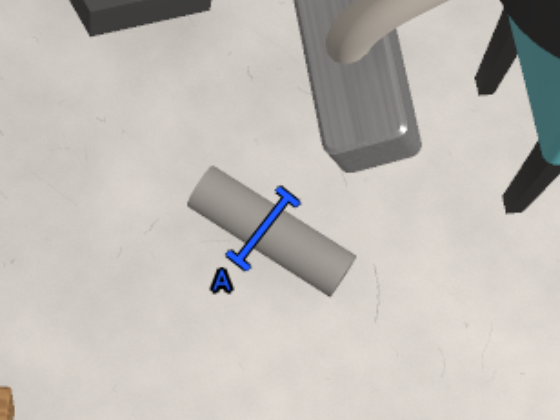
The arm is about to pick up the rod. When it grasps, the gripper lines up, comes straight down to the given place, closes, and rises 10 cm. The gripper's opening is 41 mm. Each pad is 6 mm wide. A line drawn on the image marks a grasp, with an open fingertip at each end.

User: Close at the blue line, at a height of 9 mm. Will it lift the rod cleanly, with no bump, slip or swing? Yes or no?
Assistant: Yes
